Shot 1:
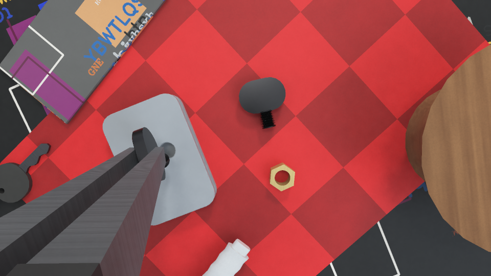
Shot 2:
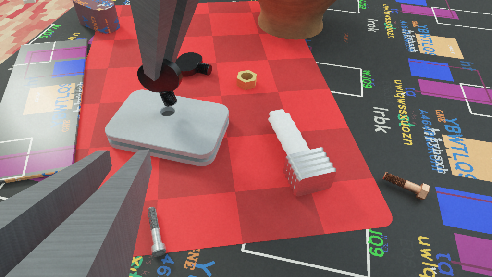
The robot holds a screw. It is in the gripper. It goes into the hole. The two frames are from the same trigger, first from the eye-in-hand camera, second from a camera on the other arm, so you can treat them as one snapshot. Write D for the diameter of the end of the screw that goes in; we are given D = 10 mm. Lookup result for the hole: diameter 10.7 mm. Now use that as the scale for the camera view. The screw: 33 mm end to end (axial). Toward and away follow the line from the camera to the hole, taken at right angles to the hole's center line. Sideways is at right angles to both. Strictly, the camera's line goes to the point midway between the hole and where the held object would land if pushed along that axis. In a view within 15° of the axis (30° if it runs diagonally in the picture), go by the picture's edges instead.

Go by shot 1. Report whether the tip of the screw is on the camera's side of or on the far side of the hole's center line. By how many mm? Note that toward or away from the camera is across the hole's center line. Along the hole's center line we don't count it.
far side, 2 mm
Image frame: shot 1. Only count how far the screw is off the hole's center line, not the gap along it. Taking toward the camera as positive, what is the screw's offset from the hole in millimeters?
-2 mm
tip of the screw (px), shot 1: (162, 161)
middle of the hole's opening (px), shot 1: (167, 150)
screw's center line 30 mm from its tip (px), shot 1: (143, 152)
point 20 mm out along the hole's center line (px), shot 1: (156, 155)
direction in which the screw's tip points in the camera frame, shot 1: [0.03, 0.23, 0.97]
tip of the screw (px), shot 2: (170, 103)
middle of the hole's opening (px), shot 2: (167, 111)
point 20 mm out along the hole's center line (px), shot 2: (163, 89)
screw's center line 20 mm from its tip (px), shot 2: (160, 78)
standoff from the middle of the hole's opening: 10 mm
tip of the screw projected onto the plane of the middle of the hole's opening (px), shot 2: (172, 113)
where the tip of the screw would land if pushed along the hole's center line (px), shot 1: (167, 158)
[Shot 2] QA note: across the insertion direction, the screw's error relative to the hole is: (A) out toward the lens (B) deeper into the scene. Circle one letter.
A
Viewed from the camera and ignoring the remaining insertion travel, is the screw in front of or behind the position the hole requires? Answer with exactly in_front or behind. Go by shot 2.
in_front
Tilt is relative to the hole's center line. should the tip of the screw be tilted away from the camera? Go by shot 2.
yes
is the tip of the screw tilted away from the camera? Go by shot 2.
no
